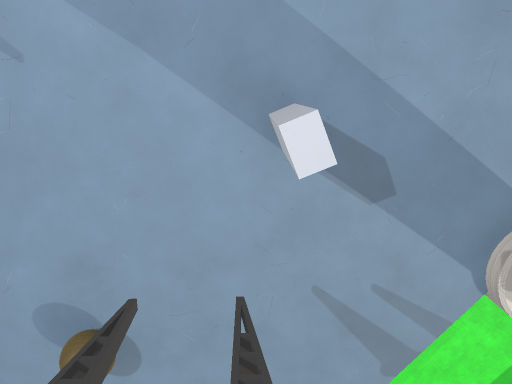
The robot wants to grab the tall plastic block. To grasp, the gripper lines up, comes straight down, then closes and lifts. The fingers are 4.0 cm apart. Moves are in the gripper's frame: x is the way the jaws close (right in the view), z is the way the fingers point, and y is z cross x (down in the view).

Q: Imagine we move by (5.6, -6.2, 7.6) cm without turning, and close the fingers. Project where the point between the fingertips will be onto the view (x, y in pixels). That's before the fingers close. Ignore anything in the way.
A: (302, 128)

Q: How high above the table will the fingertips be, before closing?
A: 7.3 cm

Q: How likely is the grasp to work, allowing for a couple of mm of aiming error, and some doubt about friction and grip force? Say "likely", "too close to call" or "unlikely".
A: likely

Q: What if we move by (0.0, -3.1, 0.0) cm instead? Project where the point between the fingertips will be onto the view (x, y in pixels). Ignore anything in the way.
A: (181, 230)

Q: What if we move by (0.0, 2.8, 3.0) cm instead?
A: (199, 320)

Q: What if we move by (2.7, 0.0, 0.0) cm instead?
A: (253, 301)

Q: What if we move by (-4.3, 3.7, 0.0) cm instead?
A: (90, 382)

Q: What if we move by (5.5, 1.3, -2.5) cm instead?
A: (333, 371)

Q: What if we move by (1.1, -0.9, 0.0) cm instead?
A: (212, 281)
